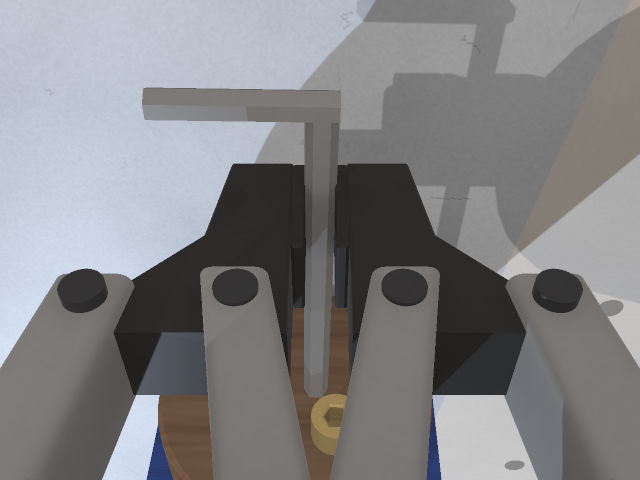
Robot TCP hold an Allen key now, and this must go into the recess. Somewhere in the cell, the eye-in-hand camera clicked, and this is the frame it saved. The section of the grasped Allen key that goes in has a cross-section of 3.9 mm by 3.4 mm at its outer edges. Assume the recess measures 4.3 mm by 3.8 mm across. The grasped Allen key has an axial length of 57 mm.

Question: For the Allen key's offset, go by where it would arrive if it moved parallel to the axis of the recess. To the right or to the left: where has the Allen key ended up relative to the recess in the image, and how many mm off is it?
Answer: To the left, 3.6 mm
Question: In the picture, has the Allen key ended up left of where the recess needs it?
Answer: Yes
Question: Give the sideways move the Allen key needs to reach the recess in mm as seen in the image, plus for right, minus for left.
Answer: +3.6 mm
